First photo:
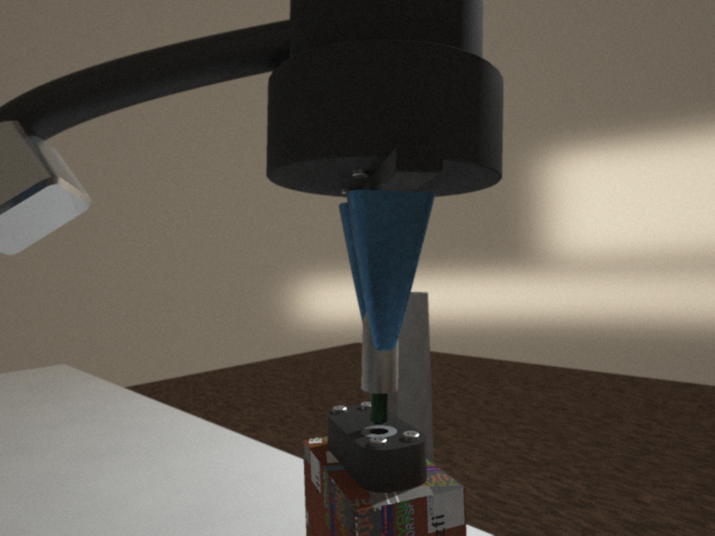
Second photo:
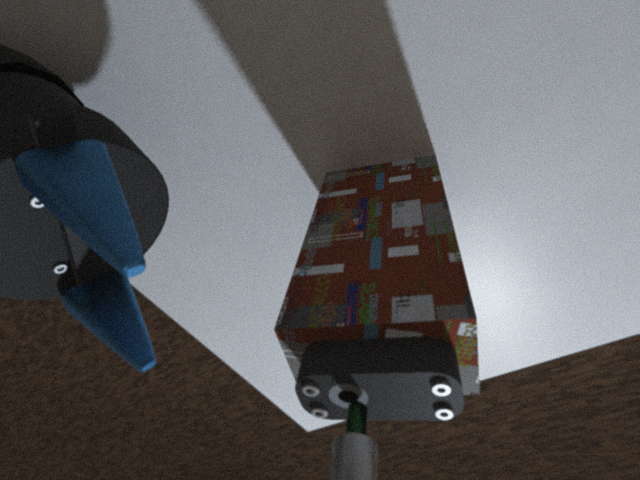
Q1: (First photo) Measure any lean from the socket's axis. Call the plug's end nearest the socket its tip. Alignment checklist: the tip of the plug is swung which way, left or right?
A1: left
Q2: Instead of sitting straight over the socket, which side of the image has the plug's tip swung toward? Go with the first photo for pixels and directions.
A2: Left
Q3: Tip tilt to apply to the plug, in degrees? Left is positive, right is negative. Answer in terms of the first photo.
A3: -3°
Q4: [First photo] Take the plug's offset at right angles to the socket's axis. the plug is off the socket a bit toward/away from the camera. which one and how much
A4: away, 3.0 mm
